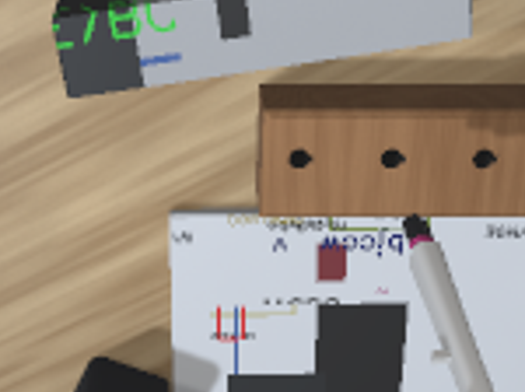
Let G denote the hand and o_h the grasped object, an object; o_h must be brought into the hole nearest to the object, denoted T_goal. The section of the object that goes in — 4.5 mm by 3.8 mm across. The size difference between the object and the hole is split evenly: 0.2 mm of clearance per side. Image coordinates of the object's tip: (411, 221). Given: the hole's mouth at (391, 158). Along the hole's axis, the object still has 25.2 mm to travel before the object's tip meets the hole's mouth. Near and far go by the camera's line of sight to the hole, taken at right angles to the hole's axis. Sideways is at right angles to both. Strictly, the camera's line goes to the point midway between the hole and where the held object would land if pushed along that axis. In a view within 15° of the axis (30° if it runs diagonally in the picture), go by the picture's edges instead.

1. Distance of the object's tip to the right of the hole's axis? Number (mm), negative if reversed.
-0.7
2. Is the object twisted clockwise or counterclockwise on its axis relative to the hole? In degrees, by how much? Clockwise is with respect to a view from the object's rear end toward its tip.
Unclear from this view: somewhere between 23 degrees clockwise and 18 degrees counterclockwise. A closer look or another angle would help.
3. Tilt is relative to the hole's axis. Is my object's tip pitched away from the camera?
No.
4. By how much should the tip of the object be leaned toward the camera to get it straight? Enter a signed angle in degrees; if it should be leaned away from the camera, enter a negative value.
-19°
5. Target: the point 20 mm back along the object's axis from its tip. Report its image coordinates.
(442, 302)
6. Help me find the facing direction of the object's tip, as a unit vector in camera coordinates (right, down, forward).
[-0.13, -0.72, 0.69]
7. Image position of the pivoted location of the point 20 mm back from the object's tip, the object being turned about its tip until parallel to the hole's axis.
(432, 275)
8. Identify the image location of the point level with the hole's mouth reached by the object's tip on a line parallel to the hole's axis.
(390, 164)
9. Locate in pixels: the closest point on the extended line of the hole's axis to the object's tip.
(413, 215)
